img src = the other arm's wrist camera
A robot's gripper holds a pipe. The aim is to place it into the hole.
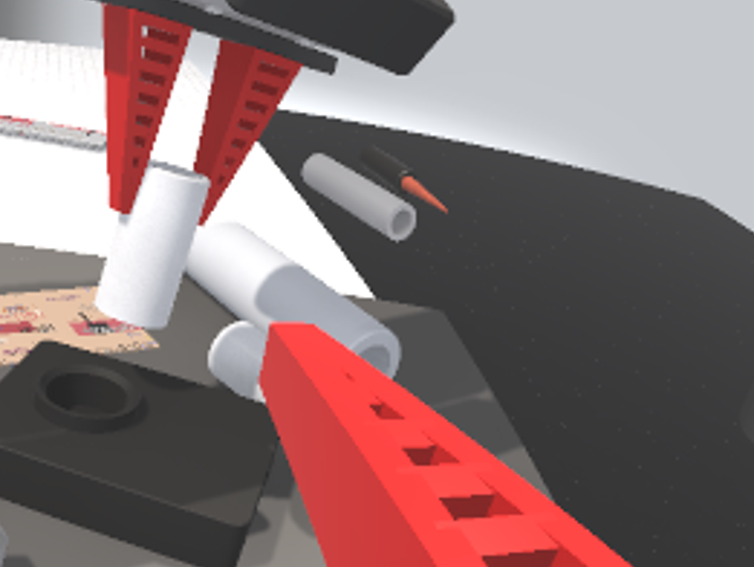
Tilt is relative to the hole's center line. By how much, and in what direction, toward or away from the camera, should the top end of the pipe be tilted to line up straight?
9° toward the camera
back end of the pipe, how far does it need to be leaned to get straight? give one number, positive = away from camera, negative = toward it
-9°
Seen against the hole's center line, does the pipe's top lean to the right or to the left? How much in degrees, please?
Right, 8°
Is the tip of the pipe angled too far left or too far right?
Too far left
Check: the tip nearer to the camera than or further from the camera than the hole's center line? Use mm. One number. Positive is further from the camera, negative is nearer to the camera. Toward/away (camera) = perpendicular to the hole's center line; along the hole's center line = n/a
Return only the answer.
17.7
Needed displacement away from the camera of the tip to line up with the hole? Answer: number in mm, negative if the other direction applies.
-17.7
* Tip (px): [130, 312]
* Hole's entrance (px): [87, 388]
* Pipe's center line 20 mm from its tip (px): [149, 251]
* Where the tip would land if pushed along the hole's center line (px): [121, 364]
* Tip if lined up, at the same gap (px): [95, 334]
